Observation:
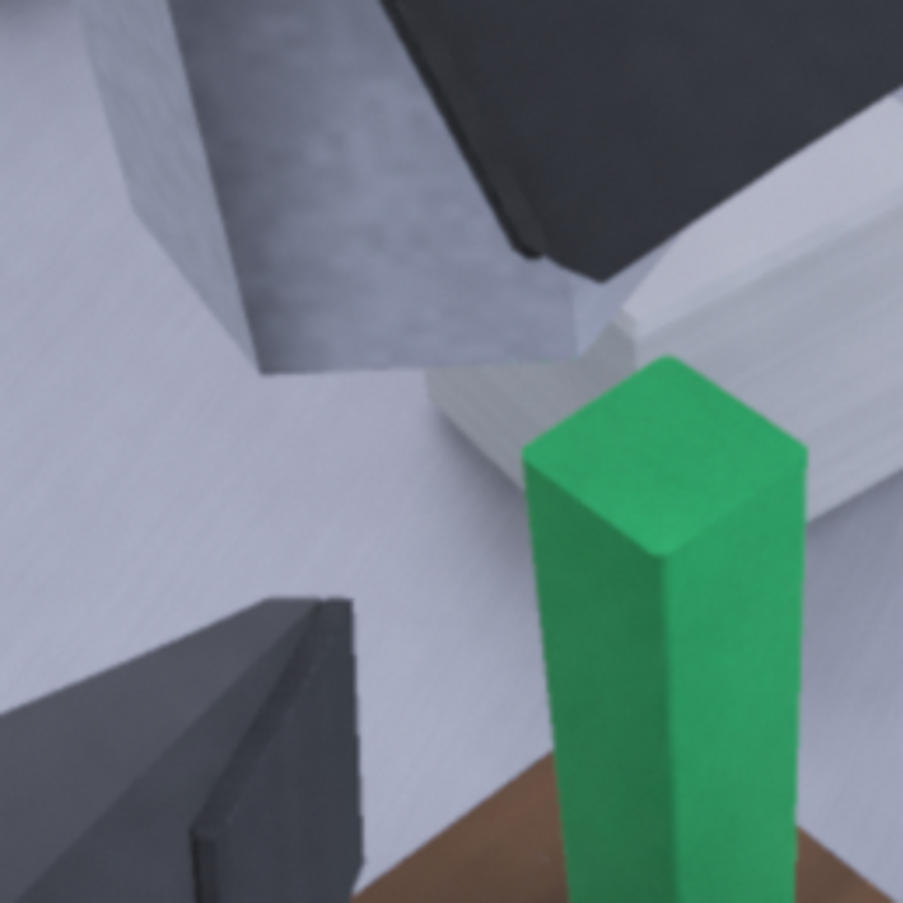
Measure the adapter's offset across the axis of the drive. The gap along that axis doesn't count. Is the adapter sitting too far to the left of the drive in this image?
Yes
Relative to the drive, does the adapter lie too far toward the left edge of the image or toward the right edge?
It lies too far toward the left edge.
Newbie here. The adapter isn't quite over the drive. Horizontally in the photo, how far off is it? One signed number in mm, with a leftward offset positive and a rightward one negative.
+11.3 mm
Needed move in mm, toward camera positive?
-9.0 mm
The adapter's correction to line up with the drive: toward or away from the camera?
Away
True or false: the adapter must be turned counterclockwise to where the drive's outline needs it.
False
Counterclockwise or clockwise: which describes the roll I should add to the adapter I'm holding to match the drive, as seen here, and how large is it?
Clockwise, 18°.
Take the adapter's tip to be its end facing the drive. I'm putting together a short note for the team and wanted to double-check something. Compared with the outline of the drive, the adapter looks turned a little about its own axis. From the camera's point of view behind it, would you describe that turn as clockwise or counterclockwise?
Counterclockwise
